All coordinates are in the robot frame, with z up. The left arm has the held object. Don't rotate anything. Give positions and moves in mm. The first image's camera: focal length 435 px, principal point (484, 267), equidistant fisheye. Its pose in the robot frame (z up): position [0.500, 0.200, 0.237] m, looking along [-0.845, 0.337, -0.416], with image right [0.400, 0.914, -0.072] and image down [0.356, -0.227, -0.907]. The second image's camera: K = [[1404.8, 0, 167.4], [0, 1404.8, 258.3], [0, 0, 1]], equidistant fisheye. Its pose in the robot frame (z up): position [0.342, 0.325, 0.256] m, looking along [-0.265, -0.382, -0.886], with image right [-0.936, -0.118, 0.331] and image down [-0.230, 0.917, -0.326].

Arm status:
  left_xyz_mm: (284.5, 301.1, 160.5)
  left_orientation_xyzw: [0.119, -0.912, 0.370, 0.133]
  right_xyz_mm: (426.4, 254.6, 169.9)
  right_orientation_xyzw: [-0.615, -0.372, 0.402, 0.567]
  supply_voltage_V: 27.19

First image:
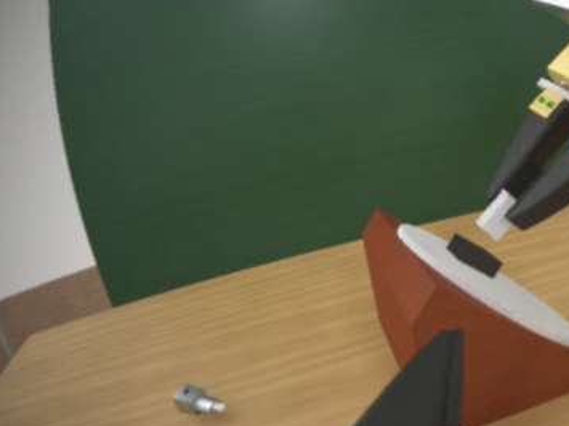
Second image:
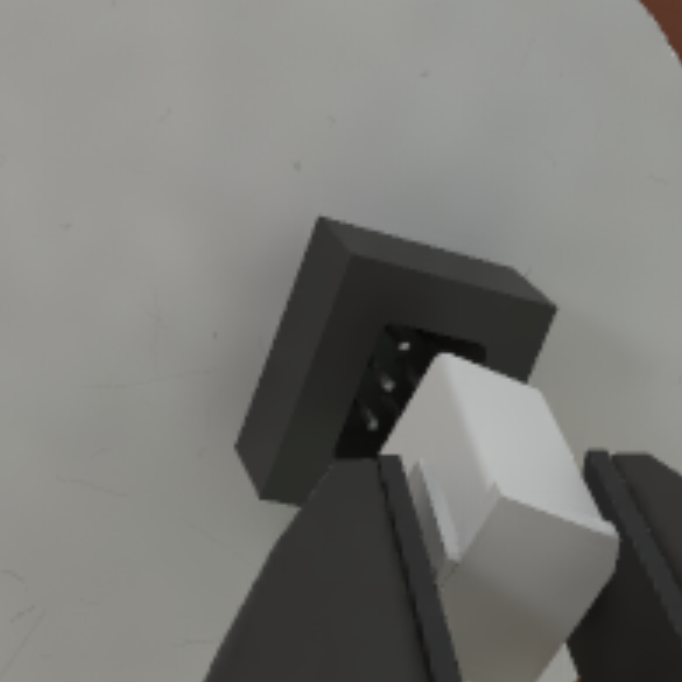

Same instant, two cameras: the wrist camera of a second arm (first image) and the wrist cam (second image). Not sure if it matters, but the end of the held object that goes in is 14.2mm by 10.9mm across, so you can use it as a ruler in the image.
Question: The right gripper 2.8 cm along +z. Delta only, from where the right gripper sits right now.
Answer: (0.0, 0.0, 28.0)
